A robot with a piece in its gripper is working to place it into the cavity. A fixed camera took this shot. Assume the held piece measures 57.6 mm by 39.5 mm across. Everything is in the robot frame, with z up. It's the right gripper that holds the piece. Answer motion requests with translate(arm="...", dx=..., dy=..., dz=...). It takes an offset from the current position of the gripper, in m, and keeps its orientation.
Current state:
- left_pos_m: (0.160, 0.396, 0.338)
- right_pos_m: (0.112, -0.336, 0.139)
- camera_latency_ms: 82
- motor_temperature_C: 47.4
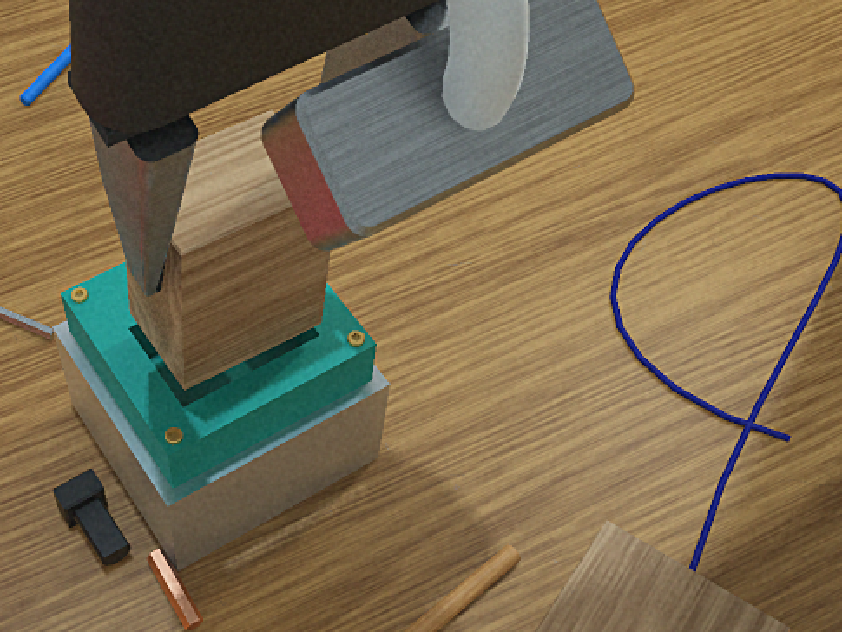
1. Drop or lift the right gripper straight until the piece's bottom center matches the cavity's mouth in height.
translate(arm="right", dx=0.000, dy=0.000, dz=-0.010)
